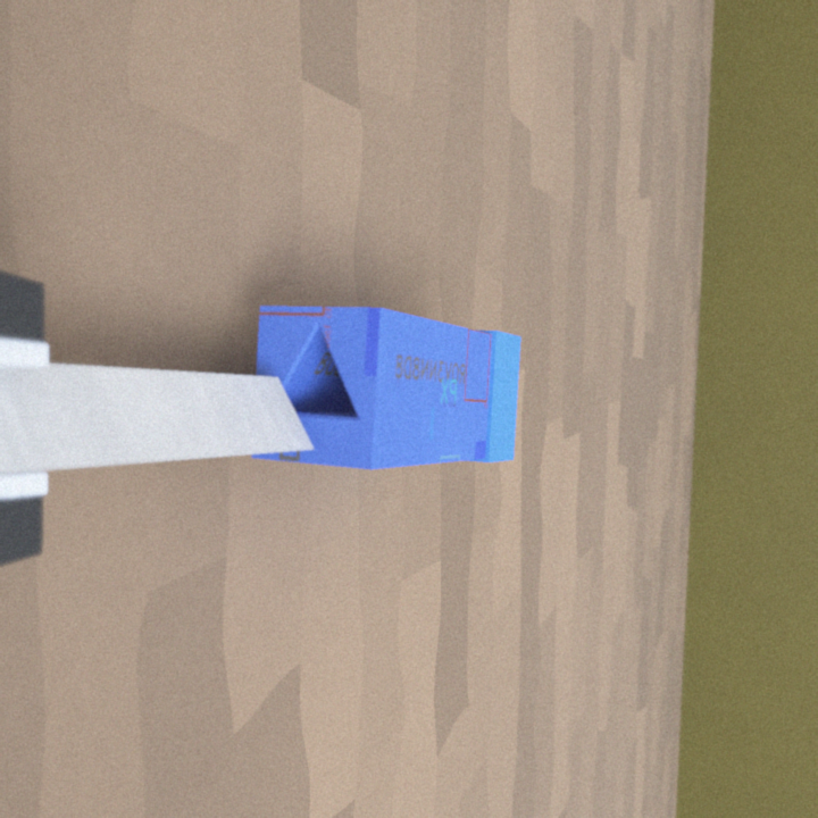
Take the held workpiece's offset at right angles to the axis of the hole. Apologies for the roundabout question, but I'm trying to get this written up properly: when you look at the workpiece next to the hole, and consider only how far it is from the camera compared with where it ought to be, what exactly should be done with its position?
Move it closer to the camera
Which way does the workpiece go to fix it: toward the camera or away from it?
Toward the camera, 4.7 mm.
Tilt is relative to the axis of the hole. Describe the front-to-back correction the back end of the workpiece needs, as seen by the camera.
Leaning away from the camera
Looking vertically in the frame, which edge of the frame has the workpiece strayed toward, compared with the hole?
The bottom edge
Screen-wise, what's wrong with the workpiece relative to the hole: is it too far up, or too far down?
It's too far down on the screen.
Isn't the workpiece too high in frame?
No
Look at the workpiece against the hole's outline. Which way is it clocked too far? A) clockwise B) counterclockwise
B
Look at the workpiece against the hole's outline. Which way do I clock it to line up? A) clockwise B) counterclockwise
A
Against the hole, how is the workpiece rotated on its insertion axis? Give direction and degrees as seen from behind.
Anticlockwise 3°
